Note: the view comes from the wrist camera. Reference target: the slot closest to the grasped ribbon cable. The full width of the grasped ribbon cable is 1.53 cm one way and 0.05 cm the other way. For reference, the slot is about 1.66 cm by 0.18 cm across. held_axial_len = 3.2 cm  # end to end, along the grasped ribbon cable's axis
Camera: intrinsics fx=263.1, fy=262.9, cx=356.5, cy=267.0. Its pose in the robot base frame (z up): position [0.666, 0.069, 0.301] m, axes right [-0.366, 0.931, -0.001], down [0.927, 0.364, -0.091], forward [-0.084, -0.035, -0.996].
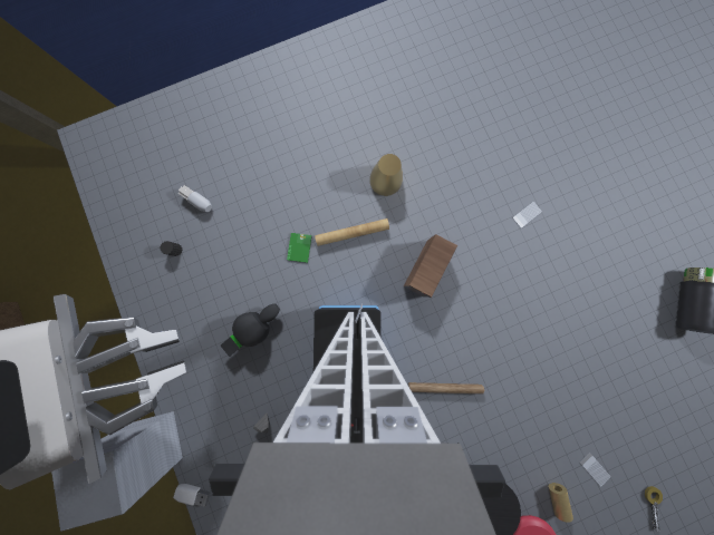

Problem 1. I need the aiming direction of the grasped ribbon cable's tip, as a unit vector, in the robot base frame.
[0.00, 0.00, -1.00]

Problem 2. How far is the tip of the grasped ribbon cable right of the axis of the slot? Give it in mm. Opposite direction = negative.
+1.1

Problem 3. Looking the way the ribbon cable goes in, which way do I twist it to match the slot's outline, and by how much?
Counterclockwise, 20.4°

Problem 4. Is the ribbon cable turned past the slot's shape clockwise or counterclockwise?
clockwise

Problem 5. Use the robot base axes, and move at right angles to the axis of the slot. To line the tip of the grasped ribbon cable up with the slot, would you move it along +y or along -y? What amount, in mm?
4.5 mm +y

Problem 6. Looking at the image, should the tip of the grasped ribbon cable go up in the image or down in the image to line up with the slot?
down

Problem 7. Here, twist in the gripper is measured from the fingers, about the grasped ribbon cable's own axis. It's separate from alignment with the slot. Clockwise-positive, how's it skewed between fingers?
+20.4°

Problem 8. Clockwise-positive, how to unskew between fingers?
-20.4°

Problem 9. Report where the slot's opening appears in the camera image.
(357, 329)

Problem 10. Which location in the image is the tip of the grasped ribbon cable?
(358, 312)

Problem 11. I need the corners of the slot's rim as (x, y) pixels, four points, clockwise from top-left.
(356, 320), (358, 320), (358, 339), (356, 339)

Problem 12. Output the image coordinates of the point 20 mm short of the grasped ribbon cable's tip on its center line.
(358, 314)

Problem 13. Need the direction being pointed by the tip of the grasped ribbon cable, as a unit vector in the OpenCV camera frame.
[0.00, 0.09, 1.00]

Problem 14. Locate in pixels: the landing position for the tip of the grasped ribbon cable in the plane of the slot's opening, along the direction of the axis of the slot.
(358, 312)

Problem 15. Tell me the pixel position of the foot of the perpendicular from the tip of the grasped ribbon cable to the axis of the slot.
(357, 329)
